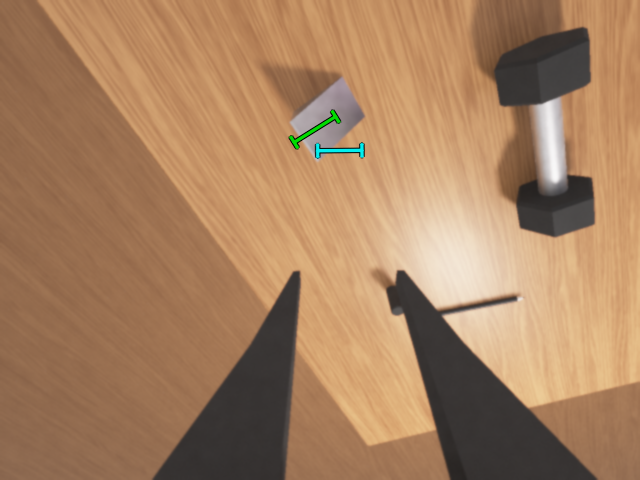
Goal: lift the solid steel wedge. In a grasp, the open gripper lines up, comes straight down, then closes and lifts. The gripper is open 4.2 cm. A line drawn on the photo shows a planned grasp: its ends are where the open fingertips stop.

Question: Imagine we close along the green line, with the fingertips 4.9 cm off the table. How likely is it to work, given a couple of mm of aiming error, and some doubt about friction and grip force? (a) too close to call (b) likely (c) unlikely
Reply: c
